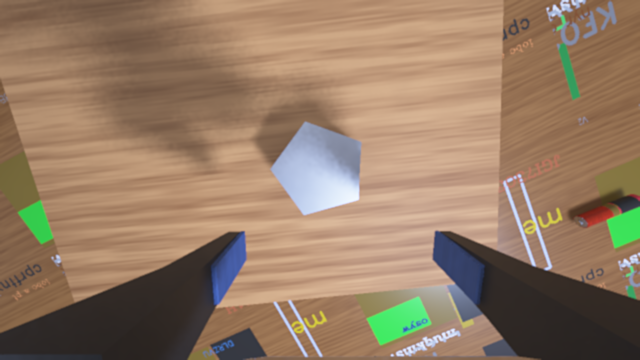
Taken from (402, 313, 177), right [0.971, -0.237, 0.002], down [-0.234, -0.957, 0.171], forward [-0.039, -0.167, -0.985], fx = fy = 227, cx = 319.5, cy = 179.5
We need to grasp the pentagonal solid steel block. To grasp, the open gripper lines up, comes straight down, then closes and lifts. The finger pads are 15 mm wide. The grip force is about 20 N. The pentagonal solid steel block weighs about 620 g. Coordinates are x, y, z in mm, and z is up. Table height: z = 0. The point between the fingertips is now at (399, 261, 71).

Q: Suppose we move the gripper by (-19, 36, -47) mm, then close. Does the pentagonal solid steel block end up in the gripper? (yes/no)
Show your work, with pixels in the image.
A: Open fingertips: (225, 171) and (362, 171)
Their height above the table: 25 mm
Way in: clear.
The fingers overlap it by 9 mm from their tips.
Width at the pads: 56 mm
Once gripped, the pads press on it head-on.
Weight: about 620 g
Center of mass: (319, 167), 3 mm horizontally from the middle of where it's gripped
The pads can hold that.
Answer: yes

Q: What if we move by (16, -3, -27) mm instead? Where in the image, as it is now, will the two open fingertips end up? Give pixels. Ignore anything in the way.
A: (285, 223) and (437, 223)

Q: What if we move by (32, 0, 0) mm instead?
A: (308, 230) and (497, 230)

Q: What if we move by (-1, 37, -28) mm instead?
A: (241, 166) and (398, 166)

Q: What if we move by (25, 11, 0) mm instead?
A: (288, 212) and (479, 212)

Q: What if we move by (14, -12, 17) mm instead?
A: (273, 281) and (488, 281)

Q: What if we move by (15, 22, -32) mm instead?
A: (275, 184) and (425, 184)

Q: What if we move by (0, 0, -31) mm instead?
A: (261, 223) and (409, 223)
